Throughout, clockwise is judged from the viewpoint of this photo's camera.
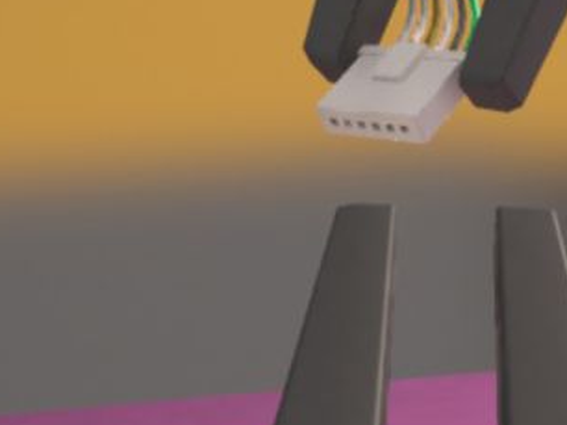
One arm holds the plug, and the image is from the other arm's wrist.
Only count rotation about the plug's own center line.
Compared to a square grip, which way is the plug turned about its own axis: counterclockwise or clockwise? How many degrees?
Counterclockwise, 7.9°
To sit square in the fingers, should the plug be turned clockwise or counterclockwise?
Clockwise
